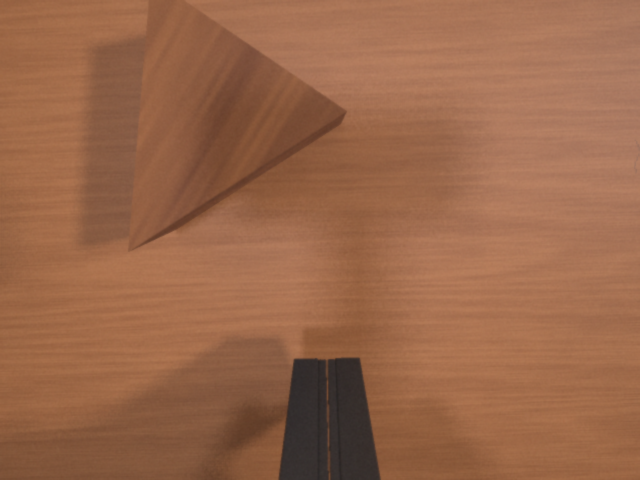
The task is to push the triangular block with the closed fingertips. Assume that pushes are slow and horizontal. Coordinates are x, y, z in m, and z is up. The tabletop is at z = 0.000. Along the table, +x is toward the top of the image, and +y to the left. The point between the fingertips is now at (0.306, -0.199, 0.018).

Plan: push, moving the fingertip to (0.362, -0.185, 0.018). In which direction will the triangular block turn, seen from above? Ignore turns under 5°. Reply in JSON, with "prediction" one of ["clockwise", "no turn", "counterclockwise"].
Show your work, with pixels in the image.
The push goes from (327, 393) to (256, 134).
In the image, it goes mostly up.
The center of mass is at (224, 124). Projected to the push's height, it's at (220, 122).
The push's line passes right of the center of mass.
Pushing up, right of the center of mass, turns it counterclockwise.
Answer: {"prediction": "counterclockwise"}
